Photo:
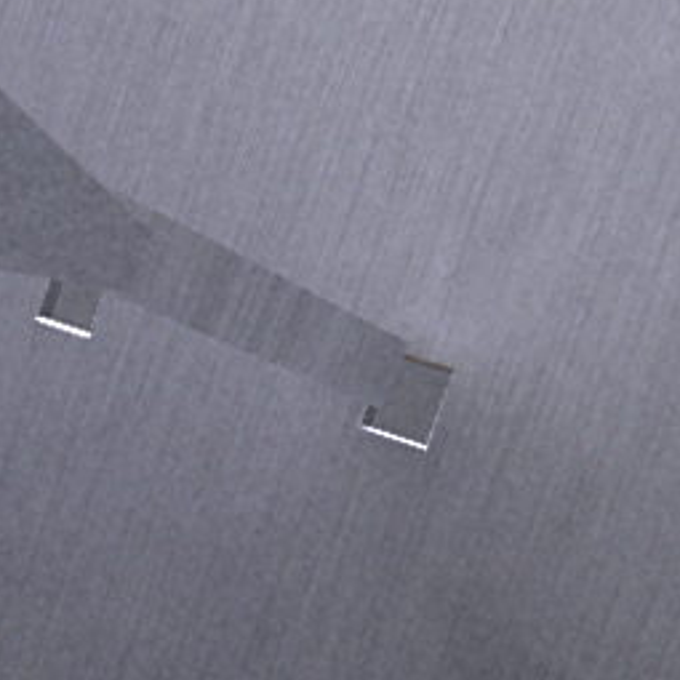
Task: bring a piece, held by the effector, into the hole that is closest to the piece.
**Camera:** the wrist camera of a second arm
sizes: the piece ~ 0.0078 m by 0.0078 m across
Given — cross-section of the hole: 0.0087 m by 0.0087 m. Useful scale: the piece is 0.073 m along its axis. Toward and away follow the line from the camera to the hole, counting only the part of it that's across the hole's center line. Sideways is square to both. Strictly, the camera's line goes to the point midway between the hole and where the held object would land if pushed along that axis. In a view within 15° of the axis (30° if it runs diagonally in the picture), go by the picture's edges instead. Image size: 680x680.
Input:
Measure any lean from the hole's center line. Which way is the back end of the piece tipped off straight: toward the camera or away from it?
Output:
The back end is tipped away from the camera.
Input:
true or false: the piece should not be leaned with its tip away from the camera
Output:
false
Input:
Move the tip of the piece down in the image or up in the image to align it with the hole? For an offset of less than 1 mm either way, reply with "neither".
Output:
down
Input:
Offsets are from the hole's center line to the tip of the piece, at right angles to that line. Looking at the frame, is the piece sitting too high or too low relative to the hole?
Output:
Too high
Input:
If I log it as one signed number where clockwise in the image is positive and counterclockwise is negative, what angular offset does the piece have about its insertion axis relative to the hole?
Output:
4°
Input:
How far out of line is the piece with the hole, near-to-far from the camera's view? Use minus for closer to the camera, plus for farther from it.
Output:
+4 mm
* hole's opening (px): (404, 397)
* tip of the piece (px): (366, 364)
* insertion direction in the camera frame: [0.47, 0.08, 0.88]
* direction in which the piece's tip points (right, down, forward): [0.50, 0.09, 0.86]
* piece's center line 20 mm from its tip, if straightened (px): (277, 320)
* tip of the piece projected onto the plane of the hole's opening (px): (383, 373)
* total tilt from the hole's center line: 2 degrees
